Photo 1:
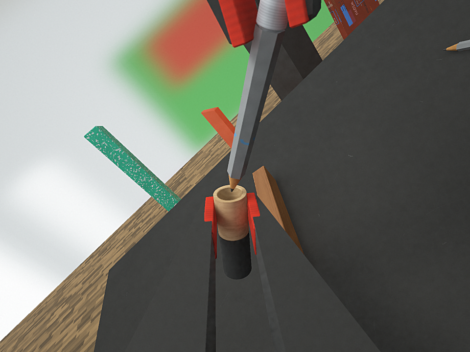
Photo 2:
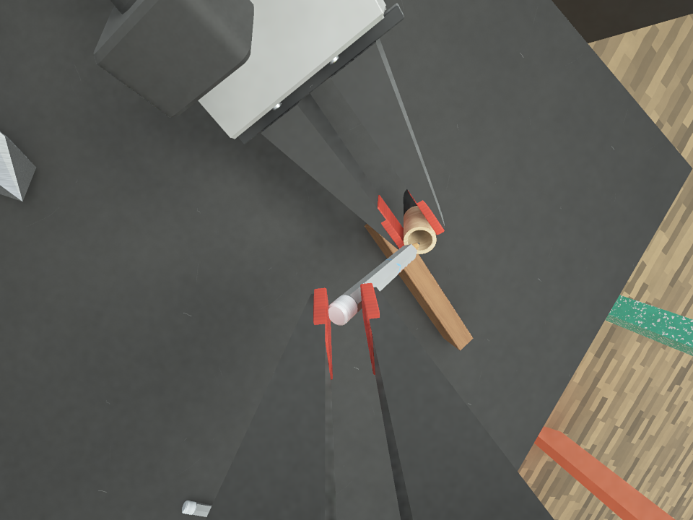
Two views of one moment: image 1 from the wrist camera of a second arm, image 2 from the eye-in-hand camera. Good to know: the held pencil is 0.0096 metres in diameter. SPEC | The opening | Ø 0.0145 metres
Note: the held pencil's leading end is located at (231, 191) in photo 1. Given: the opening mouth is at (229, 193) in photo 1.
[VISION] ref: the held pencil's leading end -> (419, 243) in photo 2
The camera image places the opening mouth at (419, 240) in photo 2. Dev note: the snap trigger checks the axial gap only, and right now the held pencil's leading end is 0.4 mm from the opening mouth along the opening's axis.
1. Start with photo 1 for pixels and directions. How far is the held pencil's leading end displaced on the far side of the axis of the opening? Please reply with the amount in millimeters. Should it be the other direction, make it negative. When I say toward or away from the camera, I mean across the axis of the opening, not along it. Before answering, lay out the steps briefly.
Photo 1: leading end at (231, 191), opening at (229, 193)
Photo 2: leading end at (419, 243), opening at (419, 240)
Let g be the gap along the axis, d the offset away from photo 1's camera, and s the offset to the right in photo 1
s ≈ 1.2 mm
In photo 1 it looks 0.9 mm out along the axis: 0.85 g + 0.52 d = 0.9
In photo 2 it looks 1.6 mm out along the axis: 0.53 g + 0.77 d + 0.37 s = 1.6
Solving: g = 0.2 mm, d = 1.3 mm
Final answer: 1.3
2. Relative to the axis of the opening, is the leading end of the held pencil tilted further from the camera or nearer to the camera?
further
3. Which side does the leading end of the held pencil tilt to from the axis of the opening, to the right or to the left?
left
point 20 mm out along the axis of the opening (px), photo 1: (226, 161)
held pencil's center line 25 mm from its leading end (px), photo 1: (238, 161)
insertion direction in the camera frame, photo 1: [0.08, 0.88, 0.46]
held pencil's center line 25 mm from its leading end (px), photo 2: (403, 256)
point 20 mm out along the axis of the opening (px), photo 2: (421, 259)
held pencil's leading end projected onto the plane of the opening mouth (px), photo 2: (419, 243)
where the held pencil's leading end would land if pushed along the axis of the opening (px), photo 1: (231, 191)
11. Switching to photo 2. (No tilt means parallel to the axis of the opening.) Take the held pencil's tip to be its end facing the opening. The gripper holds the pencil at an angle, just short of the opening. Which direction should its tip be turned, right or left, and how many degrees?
Left, 20 degrees
